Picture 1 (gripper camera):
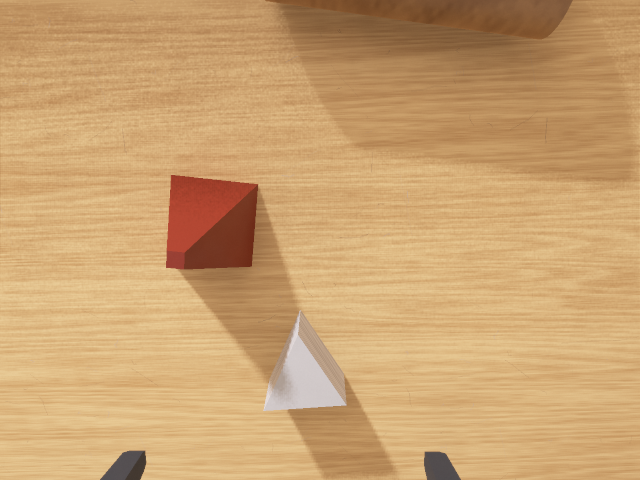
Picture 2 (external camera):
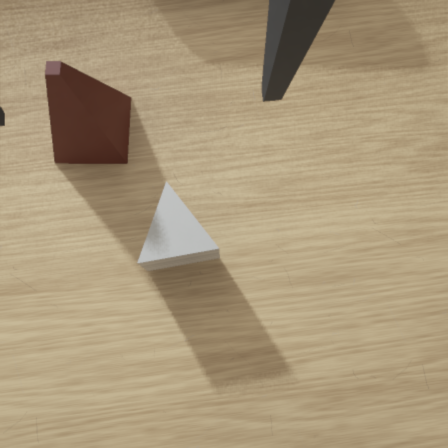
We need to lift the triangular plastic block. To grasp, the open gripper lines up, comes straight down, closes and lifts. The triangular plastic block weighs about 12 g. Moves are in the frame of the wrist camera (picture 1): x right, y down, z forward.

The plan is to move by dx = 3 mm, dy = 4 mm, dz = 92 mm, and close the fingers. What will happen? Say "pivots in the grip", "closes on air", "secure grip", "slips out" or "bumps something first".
secure grip

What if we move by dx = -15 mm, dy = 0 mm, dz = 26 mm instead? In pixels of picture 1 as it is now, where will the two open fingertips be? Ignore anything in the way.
[128, 419] and [359, 420]

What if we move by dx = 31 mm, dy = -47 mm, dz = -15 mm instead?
[258, 276] and [574, 277]

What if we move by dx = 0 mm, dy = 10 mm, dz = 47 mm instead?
[193, 425] and [395, 426]

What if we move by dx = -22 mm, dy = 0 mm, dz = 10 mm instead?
[79, 441] and [338, 442]

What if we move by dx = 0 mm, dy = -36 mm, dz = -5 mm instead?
[139, 317] and [428, 318]
